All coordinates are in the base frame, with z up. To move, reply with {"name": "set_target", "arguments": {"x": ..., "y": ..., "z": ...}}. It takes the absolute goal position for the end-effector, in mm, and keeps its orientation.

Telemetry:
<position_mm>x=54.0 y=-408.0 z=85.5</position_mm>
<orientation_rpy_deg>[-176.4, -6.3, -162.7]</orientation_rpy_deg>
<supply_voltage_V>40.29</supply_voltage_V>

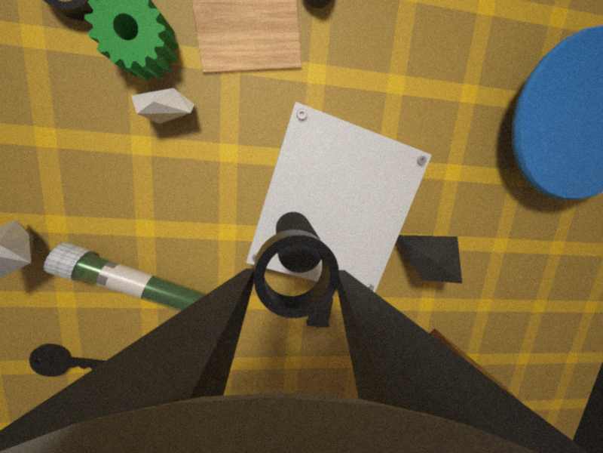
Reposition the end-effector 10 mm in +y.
{"name": "set_target", "arguments": {"x": 54.0, "y": -398.0, "z": 85.5}}
